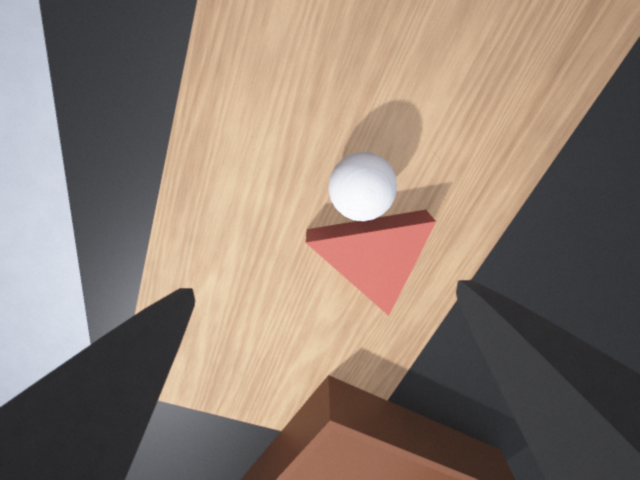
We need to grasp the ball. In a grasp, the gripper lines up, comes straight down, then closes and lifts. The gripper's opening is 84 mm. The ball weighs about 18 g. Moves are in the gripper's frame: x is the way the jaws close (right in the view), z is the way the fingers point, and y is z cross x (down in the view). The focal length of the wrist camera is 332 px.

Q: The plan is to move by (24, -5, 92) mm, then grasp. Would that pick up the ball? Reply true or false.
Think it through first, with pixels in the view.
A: Open fingertips: (288, 191) and (438, 186)
Their height above the table: 23 mm
Way in: clear.
The fingers overlap it by 16 mm from their tips.
Width at the pads: 37 mm
Once gripped, the pads press on it about 10° from head-on.
Weight: about 18 g
Center of mass: (362, 186), 0 mm horizontally from the middle of where it's gripped
The pads can hold that.
Answer: true

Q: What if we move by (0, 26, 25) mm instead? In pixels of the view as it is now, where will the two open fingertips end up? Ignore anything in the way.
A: (225, 311) and (425, 305)

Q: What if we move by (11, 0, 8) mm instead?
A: (235, 279) and (480, 272)
